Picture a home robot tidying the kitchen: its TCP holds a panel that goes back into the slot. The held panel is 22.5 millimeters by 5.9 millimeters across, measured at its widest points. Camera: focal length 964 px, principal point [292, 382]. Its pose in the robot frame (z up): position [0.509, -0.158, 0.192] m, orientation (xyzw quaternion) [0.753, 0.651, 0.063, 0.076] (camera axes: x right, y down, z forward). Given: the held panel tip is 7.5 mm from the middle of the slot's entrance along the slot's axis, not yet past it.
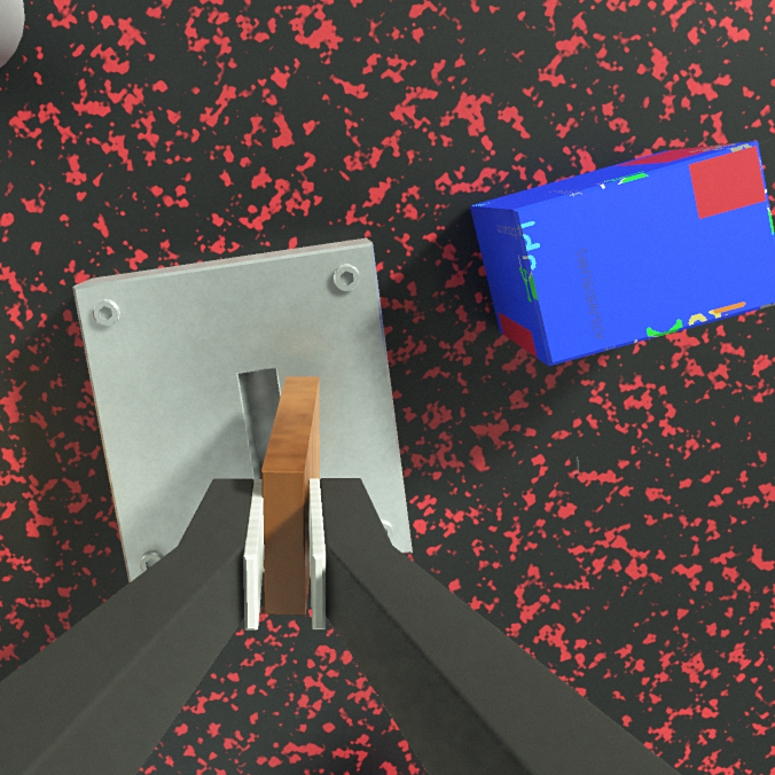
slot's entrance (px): [266, 432]
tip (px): [303, 435]
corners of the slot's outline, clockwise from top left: [237, 373], [275, 368], [294, 490], [257, 495]
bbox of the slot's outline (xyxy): [237, 368, 294, 495]
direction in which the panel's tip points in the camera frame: [0.08, -0.33, 0.94]
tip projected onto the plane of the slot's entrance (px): [302, 425]

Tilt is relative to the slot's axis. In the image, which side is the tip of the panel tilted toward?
Right

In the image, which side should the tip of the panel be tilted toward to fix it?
Left

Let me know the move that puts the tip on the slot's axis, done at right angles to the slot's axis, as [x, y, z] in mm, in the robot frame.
[0.4, -6.9, 0.0]

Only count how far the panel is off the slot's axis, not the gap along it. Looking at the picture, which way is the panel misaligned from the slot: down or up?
Up

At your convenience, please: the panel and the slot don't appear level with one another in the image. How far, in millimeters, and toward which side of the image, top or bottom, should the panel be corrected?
Toward the bottom, 1 mm

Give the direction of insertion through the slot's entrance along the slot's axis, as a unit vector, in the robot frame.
[0.00, 0.00, -1.00]

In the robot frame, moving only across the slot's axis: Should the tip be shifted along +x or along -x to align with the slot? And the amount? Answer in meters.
0.000 m

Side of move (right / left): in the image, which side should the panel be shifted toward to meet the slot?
Left

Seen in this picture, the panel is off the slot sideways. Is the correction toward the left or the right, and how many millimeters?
Toward the left, 7 mm

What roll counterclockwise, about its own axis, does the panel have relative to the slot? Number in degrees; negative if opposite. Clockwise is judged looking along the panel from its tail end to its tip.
-8

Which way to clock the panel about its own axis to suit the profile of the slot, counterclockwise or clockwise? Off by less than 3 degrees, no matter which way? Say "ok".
counterclockwise

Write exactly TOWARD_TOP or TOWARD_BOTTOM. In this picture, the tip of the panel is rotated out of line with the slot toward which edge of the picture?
TOWARD_TOP

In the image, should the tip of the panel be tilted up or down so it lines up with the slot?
down
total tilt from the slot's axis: 9 degrees
